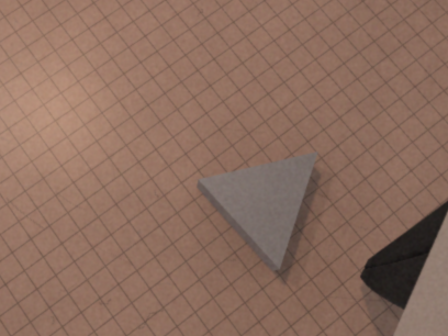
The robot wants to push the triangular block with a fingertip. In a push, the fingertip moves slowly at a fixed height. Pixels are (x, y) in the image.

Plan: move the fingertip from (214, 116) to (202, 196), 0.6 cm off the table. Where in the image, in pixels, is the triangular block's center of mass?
(262, 202)

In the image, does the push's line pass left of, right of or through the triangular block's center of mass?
Left of it

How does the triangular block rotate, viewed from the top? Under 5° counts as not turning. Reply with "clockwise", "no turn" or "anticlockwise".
anticlockwise
